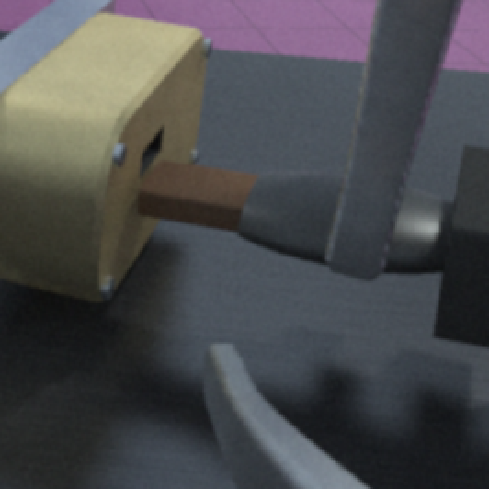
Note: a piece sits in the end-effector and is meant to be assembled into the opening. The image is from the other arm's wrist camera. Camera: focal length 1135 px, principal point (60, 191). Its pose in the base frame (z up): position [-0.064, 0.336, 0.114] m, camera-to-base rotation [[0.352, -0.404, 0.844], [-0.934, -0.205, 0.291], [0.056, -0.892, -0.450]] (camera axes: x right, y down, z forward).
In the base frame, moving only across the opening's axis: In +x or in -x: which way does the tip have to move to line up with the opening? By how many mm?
3.3 mm +x
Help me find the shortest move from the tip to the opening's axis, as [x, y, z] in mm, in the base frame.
[3.3, 0.0, 5.5]
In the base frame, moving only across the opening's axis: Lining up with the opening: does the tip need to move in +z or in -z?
+z
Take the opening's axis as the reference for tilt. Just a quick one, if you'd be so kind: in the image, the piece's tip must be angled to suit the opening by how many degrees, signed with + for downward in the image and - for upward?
-2°
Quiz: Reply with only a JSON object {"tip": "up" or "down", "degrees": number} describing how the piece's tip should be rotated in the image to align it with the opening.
{"tip": "up", "degrees": 2}
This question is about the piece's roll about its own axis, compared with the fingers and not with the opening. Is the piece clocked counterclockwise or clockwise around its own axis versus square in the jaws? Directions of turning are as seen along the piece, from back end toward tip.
counterclockwise
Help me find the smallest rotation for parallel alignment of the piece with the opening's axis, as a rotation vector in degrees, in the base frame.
[3, 0, 0]
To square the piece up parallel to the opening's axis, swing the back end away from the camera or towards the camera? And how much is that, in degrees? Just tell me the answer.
1 deg away
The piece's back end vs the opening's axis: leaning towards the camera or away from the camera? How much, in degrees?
1 deg towards
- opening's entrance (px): (151, 151)
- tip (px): (149, 186)
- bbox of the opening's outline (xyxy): [138, 123, 164, 180]
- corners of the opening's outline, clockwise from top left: (164, 123), (161, 150), (138, 180), (141, 152)
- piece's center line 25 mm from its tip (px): (285, 209)
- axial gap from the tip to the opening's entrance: 1.0 mm
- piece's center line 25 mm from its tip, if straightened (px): (284, 215)
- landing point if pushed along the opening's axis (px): (143, 185)
